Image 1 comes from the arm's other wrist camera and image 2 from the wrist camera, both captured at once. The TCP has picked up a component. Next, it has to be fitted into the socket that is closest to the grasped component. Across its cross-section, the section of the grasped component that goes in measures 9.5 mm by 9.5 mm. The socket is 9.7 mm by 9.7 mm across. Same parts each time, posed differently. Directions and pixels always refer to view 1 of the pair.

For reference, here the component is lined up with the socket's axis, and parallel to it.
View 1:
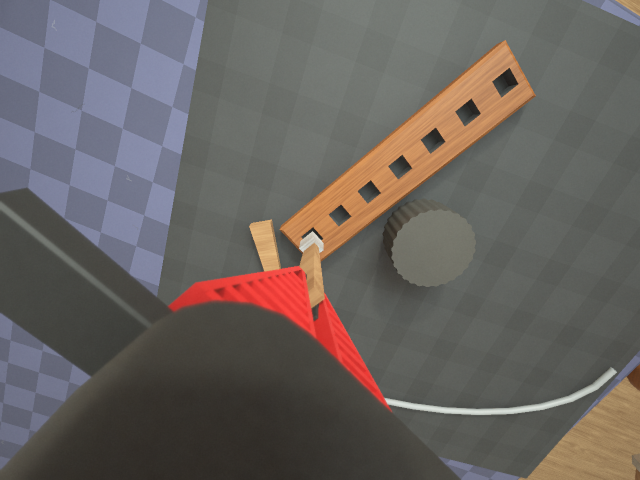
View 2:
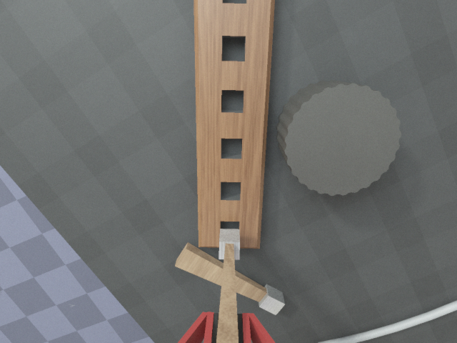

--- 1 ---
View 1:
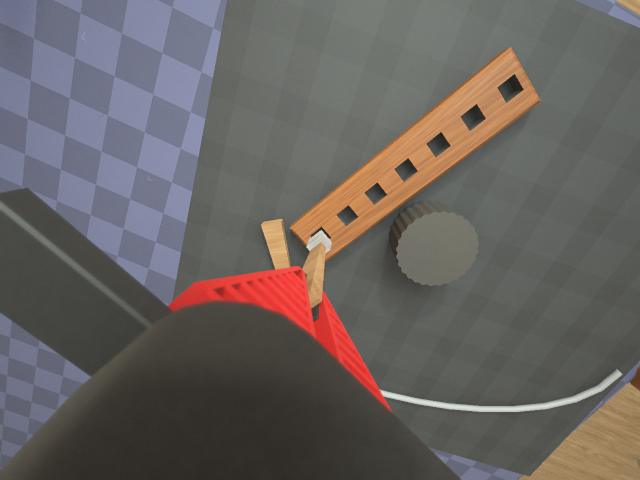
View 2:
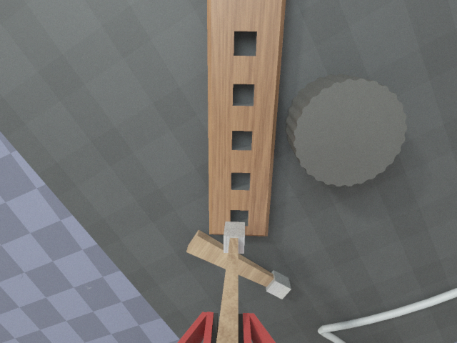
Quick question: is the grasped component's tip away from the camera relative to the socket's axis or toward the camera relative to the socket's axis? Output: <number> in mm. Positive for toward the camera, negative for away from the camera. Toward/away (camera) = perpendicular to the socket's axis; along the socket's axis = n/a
+3.5
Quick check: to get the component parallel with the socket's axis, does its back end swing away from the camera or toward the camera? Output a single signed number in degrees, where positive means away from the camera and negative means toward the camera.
-1
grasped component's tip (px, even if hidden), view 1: (320, 240)
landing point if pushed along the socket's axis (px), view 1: (321, 231)
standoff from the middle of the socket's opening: 15.3 mm

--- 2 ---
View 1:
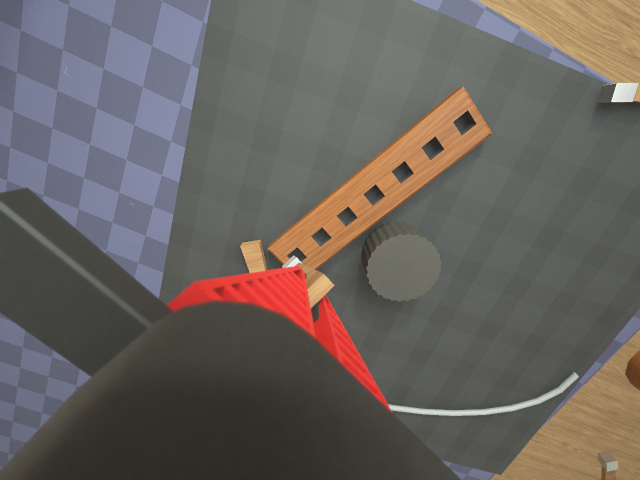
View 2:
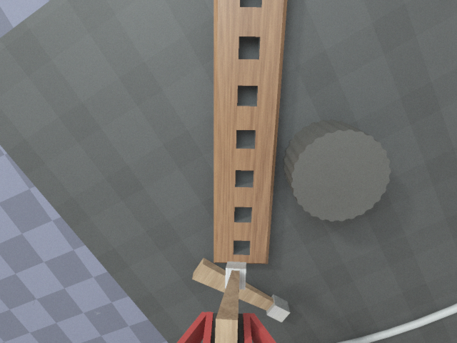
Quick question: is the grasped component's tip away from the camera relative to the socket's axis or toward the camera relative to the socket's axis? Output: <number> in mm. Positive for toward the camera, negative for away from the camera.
+4.1
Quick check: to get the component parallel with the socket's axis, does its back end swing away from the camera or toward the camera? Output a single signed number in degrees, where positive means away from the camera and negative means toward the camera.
+19
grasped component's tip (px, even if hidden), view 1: (293, 266)
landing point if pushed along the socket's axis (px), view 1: (296, 250)
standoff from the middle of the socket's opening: 24.2 mm
